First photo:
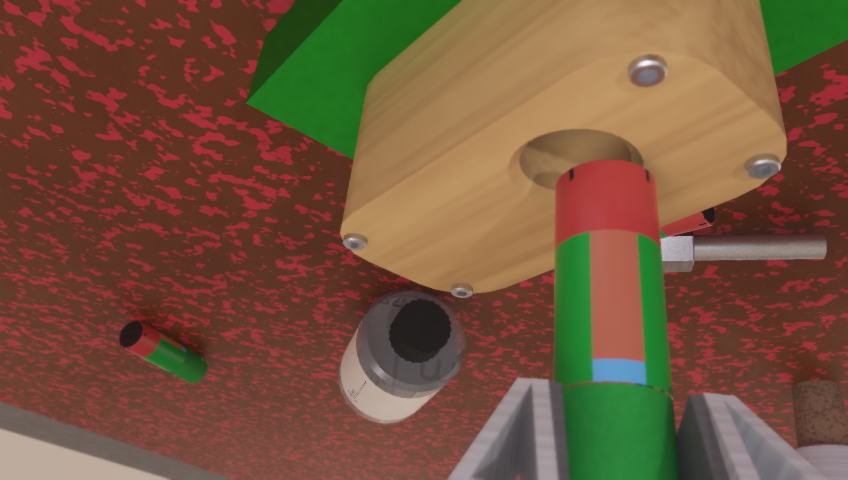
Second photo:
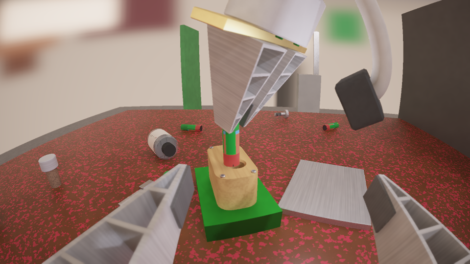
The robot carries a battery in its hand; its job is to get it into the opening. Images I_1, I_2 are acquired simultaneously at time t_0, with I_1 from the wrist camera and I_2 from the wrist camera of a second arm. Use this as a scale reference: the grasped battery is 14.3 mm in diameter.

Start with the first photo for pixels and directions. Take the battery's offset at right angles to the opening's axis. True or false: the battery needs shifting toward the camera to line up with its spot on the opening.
True
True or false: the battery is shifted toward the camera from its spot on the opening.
False
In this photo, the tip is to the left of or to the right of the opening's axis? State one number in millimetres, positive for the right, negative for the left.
4
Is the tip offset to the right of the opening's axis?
yes
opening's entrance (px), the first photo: (574, 170)
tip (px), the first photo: (604, 186)
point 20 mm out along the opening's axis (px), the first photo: (575, 294)
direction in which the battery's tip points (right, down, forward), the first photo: [0.10, -0.87, 0.49]
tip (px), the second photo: (231, 163)
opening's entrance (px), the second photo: (235, 163)
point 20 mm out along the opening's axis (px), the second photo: (235, 142)
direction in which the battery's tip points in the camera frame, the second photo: [0.02, 0.95, 0.31]
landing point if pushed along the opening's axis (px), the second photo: (231, 165)
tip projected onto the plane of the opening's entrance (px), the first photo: (604, 177)
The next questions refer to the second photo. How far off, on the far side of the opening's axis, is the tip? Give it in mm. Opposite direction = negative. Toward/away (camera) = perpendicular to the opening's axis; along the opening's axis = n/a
-3
